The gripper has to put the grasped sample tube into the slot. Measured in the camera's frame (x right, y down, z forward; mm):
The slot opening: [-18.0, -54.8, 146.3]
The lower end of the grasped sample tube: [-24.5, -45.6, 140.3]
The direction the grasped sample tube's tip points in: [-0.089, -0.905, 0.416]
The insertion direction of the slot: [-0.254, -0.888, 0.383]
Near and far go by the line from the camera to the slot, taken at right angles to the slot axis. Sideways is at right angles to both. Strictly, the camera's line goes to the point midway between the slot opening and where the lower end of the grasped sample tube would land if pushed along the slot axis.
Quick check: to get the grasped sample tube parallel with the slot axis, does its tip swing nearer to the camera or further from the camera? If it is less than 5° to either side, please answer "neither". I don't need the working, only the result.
neither

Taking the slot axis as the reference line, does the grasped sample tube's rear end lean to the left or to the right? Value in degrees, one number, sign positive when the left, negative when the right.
+9.6

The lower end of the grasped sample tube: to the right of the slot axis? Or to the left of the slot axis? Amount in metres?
left, 0.0089 m

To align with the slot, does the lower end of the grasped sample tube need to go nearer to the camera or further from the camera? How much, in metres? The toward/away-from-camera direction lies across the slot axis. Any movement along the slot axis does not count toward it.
further, 0.0023 m
